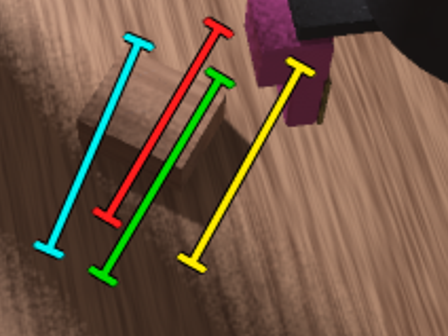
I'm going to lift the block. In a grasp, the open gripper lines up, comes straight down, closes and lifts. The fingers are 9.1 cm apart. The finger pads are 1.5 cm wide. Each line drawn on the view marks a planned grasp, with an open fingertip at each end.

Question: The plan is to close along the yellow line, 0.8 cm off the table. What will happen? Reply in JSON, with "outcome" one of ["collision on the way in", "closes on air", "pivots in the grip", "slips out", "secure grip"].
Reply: {"outcome": "closes on air"}
